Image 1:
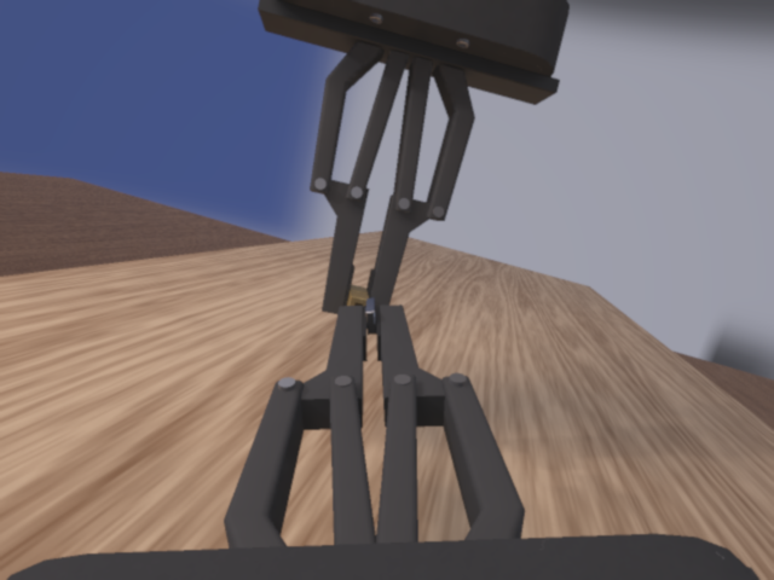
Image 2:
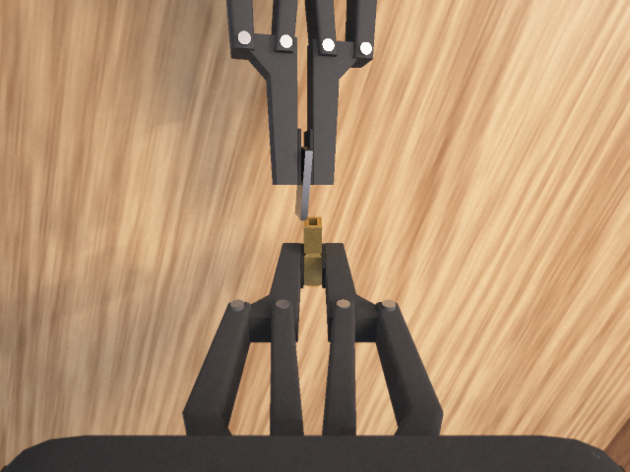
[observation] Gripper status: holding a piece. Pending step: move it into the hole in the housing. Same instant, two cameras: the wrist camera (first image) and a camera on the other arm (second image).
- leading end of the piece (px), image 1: [371, 308]
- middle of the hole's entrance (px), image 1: [356, 313]
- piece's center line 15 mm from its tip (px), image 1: [371, 315]
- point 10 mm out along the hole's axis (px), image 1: [357, 319]
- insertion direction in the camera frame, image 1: [-0.09, -0.19, 0.98]
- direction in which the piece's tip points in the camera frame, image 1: [-0.02, -0.14, 0.99]
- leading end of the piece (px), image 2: [301, 217]
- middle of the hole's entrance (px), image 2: [312, 221]
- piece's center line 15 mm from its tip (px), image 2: [303, 182]
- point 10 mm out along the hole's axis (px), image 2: [312, 199]
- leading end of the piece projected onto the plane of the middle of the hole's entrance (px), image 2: [301, 224]
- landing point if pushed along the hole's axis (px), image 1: [371, 306]
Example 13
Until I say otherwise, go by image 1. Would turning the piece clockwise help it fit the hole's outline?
Yes.
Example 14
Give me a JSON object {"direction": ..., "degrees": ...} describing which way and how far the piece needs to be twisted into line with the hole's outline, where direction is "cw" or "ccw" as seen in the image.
{"direction": "cw", "degrees": 17.9}
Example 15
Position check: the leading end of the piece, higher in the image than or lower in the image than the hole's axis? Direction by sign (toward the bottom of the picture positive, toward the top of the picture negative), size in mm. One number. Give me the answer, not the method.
-3
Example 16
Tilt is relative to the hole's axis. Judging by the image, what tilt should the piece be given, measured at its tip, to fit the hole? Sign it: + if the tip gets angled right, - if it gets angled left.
-4.1°
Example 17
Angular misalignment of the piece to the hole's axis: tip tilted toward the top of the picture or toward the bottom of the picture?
down
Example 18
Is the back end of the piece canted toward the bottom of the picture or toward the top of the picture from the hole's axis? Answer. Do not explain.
up
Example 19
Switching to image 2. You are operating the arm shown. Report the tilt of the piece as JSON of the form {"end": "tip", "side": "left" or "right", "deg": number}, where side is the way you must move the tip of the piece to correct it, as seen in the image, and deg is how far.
{"end": "tip", "side": "right", "deg": 4.6}
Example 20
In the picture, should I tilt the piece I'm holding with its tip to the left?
No
